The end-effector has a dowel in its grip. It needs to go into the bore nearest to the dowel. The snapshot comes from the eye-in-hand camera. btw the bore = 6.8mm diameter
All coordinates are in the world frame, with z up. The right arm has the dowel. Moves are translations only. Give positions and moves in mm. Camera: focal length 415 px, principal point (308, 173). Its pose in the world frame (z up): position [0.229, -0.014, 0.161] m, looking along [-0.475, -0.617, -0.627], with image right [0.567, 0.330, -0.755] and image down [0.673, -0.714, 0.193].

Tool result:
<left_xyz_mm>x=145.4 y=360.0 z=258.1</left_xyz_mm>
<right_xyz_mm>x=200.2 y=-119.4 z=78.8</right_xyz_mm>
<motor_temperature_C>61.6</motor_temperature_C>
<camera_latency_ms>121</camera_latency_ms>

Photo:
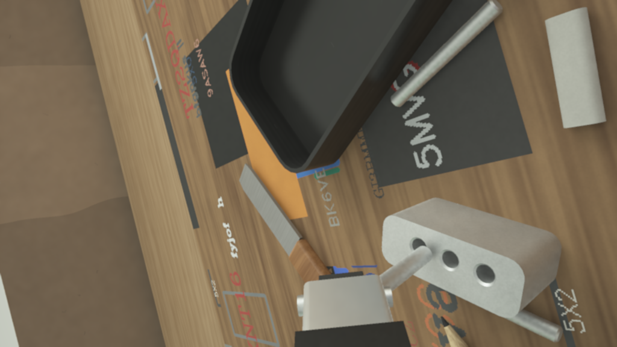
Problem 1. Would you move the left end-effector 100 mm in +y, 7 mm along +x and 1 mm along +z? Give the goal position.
x=152.4 y=460.0 z=259.1
